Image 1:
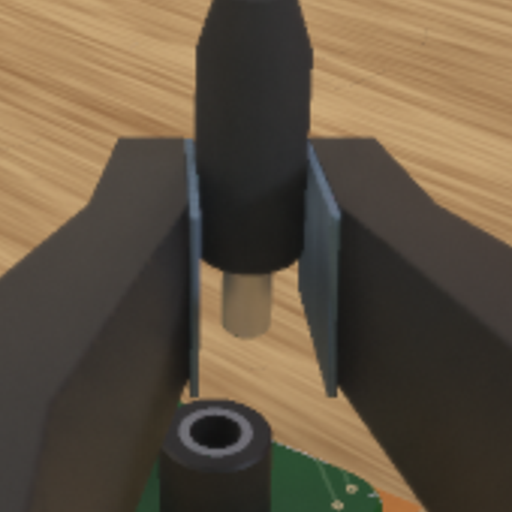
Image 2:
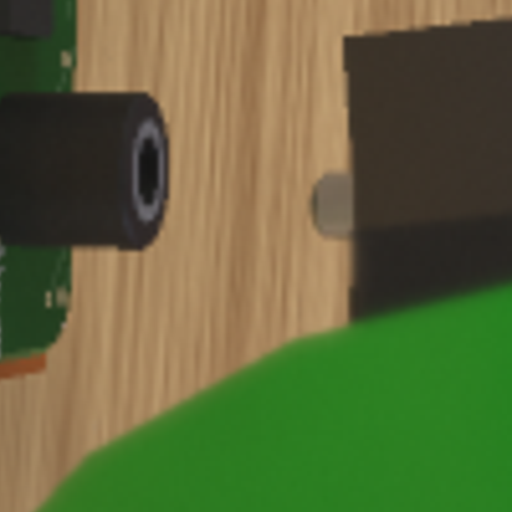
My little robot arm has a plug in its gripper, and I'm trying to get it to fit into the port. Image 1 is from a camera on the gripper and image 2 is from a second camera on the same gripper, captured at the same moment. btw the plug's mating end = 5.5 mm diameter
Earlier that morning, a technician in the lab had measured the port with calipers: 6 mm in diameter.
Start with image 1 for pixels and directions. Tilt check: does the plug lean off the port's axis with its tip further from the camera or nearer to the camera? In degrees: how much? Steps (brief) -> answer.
If it were straight, the plug would be seen about 55° from end-on
It's seen about 54° from end-on
Its back end leans 55 - 54 = 1° nearer to the camera, so its tip points further from the camera
Answer: 1° further
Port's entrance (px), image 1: (215, 431)
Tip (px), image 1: (246, 328)
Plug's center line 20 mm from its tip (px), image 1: (250, 171)
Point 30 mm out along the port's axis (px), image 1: (219, 201)
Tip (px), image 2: (316, 204)
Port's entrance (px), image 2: (147, 171)
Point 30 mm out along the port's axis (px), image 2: (509, 176)
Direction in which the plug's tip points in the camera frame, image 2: [-0.95, -0.01, 0.32]
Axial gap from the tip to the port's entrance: 13.9 mm
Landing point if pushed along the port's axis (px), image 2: (154, 201)
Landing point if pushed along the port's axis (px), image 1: (243, 430)
